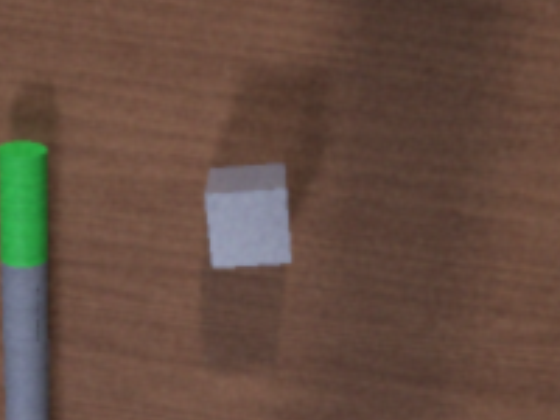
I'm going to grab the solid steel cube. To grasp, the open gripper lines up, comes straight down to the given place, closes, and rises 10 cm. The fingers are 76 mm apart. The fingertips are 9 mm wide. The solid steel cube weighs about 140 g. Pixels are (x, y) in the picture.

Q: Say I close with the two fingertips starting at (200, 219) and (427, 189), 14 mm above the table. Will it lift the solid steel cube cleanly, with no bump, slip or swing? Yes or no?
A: Yes
